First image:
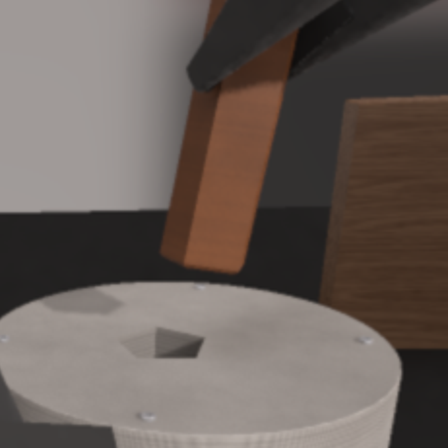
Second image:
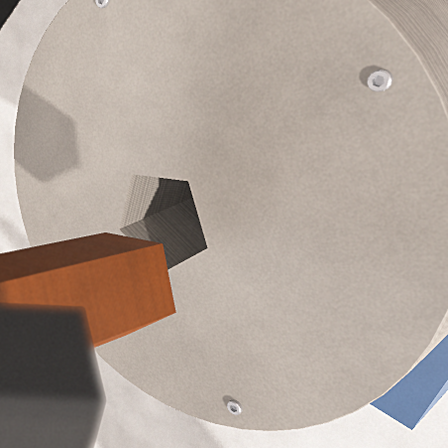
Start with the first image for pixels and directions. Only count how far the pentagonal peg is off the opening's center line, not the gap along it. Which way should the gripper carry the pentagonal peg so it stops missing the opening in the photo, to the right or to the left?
It should carry it to the left.
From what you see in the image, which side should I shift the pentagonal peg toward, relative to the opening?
The left
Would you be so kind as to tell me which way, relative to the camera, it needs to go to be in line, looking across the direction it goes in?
Away from the camera
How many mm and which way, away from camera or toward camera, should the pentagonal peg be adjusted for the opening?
11 mm away from the camera.
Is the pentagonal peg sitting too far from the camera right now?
No
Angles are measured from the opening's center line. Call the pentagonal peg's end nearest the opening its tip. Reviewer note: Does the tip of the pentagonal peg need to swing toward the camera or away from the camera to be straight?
The tip needs to swing 8° away from the camera.
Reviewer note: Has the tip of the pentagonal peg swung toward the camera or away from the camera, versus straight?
The tip has swung 8° toward the camera.
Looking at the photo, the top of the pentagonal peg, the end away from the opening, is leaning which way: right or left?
right
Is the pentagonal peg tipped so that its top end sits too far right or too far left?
right
